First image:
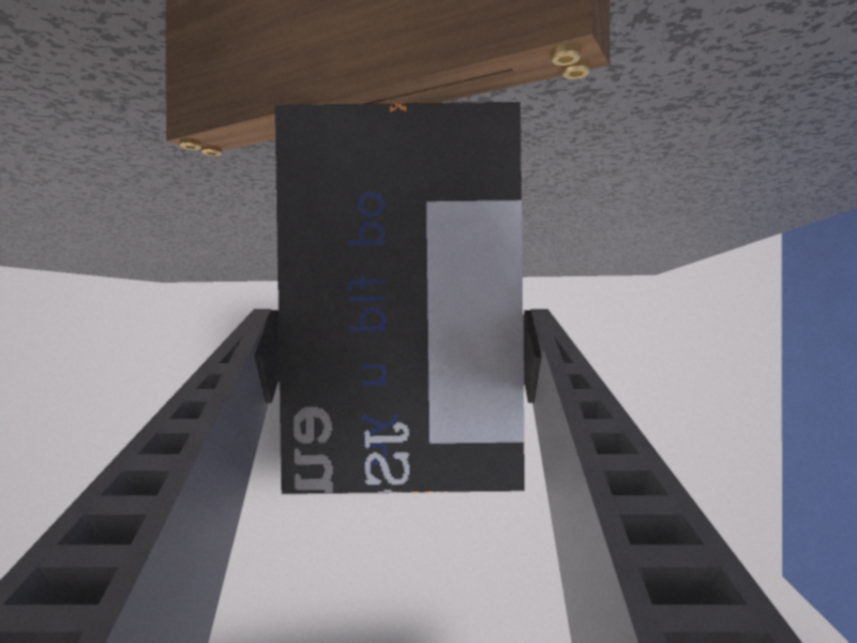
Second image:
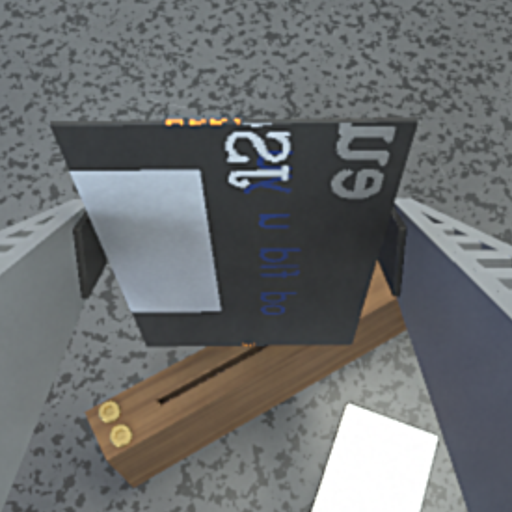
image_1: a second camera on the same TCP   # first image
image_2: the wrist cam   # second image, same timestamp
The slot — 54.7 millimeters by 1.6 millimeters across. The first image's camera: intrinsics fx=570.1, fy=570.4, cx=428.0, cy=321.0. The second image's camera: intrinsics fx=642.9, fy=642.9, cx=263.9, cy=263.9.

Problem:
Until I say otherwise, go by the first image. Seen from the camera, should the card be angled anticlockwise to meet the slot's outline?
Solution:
Yes

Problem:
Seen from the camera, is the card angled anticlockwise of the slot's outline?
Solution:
No

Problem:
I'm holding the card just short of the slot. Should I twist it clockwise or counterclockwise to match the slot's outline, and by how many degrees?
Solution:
Counterclockwise, 30 degrees.

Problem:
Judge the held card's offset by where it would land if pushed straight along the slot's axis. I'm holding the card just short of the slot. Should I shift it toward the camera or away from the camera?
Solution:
I should shift it toward the camera.

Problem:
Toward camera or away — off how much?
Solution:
1.4 mm away from the camera.

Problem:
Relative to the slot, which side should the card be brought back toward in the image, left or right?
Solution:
Left
